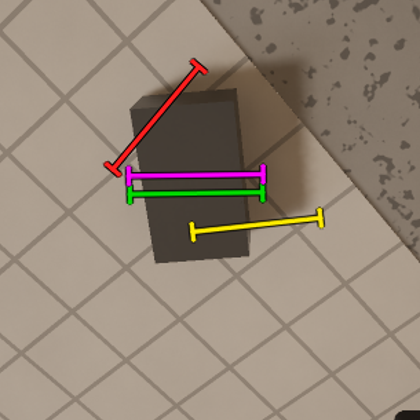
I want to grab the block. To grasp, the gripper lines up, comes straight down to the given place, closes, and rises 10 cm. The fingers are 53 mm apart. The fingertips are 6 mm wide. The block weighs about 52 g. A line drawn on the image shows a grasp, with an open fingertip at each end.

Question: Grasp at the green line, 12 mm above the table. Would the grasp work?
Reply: Yes
